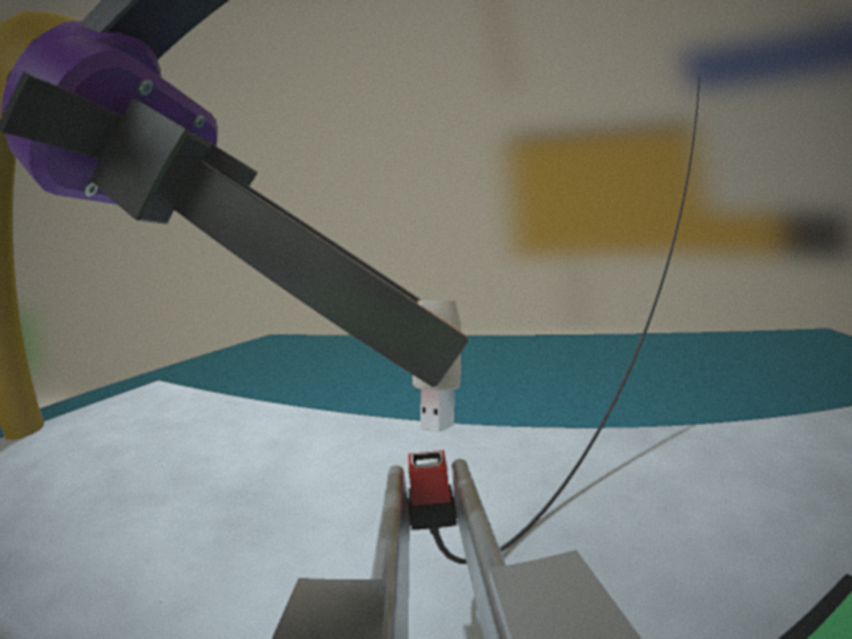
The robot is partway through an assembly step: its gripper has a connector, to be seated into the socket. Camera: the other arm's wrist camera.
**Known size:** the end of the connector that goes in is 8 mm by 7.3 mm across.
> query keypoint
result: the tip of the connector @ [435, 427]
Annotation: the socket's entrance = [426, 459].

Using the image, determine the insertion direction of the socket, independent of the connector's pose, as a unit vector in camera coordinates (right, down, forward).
[0.09, 0.98, 0.15]
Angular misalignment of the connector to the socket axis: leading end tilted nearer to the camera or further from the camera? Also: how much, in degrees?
8° nearer
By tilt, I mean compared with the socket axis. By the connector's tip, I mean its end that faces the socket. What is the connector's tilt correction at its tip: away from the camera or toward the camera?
The tip needs 8° away from the camera.
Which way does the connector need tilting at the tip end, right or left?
Right
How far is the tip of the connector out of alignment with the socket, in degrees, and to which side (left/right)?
6 degrees, left
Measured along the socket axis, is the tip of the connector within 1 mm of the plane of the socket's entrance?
no
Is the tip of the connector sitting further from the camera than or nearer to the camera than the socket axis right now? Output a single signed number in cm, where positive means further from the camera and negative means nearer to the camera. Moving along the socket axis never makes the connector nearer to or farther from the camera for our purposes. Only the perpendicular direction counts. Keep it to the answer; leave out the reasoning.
-0.16
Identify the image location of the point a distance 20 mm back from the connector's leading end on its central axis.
[436, 358]
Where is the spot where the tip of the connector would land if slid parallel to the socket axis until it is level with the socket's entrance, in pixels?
[438, 461]
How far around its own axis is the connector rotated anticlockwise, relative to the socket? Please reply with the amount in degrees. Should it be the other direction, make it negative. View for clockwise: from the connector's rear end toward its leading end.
-31
